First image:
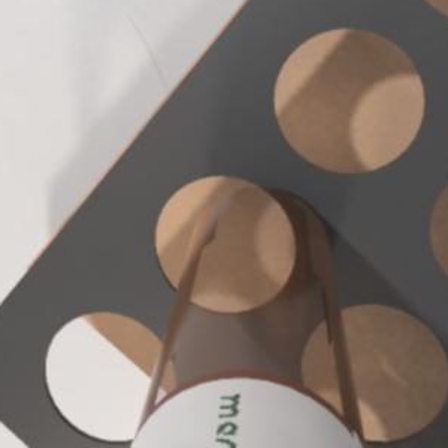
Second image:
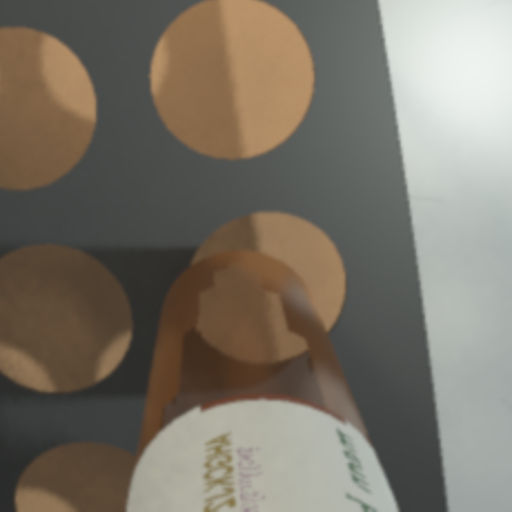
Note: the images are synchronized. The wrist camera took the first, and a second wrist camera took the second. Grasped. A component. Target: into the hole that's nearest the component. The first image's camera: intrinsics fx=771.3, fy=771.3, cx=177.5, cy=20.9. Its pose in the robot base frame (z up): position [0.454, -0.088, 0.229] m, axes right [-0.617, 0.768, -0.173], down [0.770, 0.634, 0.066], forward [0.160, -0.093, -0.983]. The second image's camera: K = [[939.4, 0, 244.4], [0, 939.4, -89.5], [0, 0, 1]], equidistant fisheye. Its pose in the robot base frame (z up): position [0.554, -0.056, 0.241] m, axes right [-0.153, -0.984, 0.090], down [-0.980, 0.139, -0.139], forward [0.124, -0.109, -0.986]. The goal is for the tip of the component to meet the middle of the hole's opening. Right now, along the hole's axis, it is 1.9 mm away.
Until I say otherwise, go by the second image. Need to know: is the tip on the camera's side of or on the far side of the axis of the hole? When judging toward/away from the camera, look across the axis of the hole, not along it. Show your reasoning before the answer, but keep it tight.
The second image: tip at [239, 322], hole at [267, 290]
The first image: tip at [259, 252], hole at [223, 246]
Let g be the gap along the axis, d the offset away from the second image's camera, and s the offset to the right in the second image
s ≈ -6.5 mm
In the second image it looks 3.4 mm out along the axis: 0.28 g + 0.96 d + 0.07 s = 3.4
In the first image it looks -1.3 mm out along the axis: 0.36 g - 0.91 d - 0.19 s = -1.3
Solving: g = 1.8 mm, d = 3.5 mm
Answer: Far side
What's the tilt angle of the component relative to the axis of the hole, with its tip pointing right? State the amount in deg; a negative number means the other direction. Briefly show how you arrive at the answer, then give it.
Tip at [239, 322]
50 mm back along its center line: [251, 443]
If it were straight, that would be at [274, 436]
The difference has a component of 23.2 px left
At about 8.15 px/mm, that's 23.2 / 8.15 = 2.8 mm
Its back end leans asin(2.8 / 50) = 3° that way, so its tip points right
Answer: 3
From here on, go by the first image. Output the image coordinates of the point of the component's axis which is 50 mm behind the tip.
[252, 400]
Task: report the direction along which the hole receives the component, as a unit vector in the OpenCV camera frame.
[0.17, -0.07, 0.98]
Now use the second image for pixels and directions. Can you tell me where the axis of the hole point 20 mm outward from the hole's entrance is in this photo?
[281, 322]
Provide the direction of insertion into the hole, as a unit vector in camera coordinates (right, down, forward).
[-0.09, 0.14, 0.99]
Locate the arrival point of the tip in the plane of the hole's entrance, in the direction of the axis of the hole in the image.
[238, 319]
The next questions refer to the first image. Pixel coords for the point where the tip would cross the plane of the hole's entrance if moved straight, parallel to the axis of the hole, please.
[260, 248]
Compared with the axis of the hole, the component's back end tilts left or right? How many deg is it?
Right, 3 deg
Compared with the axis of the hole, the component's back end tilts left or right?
Right
